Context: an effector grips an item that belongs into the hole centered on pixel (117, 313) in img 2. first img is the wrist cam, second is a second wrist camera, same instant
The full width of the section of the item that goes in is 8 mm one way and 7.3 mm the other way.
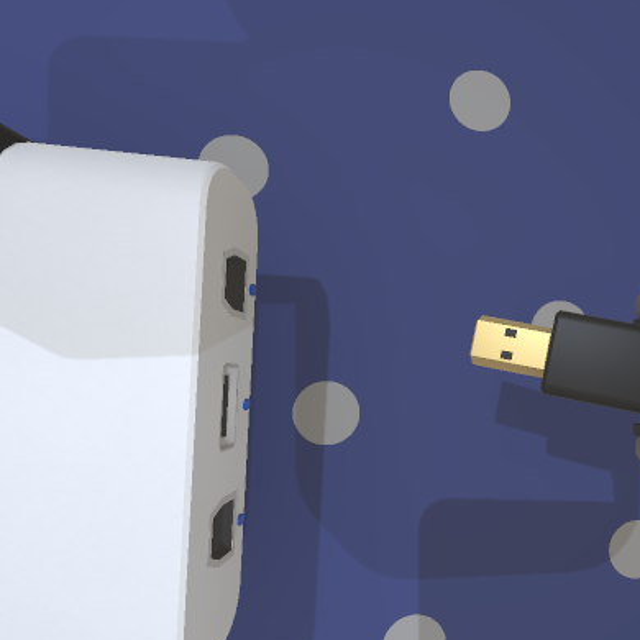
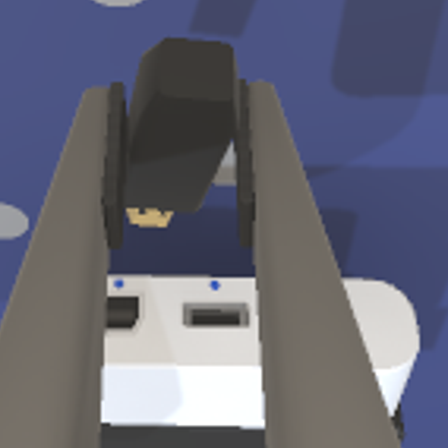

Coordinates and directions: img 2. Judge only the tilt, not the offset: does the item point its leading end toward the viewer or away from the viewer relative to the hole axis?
away
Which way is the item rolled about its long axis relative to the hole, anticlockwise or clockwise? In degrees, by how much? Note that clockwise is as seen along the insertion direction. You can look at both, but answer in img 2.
0°
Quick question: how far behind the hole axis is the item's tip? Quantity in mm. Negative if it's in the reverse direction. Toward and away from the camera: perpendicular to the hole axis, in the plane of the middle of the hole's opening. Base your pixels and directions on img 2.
-2.3
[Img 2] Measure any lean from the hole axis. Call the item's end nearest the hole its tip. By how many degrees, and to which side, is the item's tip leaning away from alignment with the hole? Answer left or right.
7 degrees, left
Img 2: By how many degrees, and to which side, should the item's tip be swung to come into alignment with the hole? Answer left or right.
7 degrees, right
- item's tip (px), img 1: [477, 339]
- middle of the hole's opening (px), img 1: [235, 282]
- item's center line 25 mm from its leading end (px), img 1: [630, 369]
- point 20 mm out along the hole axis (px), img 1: [369, 292]
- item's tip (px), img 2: [149, 205]
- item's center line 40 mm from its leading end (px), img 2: [189, 90]
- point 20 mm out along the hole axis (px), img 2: [113, 255]
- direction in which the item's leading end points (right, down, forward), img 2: [-0.10, 0.45, 0.89]
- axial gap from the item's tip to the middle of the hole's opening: 37.5 mm
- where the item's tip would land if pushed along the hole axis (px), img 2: [151, 321]
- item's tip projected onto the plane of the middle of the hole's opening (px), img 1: [228, 325]
